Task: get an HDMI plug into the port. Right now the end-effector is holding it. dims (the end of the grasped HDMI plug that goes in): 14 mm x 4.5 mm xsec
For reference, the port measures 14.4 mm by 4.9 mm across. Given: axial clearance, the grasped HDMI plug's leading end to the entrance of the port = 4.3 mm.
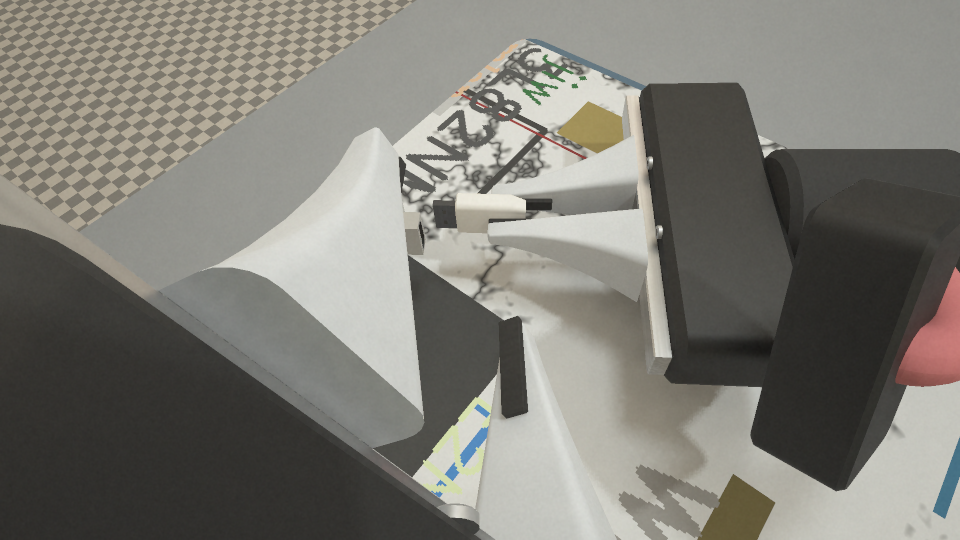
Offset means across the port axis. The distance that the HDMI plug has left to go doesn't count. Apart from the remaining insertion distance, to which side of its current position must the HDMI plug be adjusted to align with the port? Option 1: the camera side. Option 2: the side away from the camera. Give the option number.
1

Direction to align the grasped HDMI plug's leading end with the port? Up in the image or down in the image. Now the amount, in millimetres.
down, 9 mm

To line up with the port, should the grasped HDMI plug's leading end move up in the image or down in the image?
down

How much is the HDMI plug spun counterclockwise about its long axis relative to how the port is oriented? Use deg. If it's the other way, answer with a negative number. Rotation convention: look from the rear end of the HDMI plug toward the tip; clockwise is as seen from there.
-2

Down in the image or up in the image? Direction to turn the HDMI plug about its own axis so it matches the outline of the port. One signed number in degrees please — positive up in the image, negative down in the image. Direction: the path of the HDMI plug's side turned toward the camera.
-2

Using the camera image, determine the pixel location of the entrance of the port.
[421, 234]

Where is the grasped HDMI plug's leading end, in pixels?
[434, 212]

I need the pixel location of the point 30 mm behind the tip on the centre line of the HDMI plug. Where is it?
[509, 214]

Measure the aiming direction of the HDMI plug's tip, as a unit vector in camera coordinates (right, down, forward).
[-1.00, -0.04, 0.08]

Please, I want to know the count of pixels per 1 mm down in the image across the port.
2.5

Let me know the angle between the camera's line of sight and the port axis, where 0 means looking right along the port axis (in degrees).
79°

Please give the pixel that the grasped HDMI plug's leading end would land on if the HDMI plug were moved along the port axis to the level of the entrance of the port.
[424, 212]

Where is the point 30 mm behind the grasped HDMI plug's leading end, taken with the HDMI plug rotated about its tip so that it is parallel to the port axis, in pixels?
[509, 214]
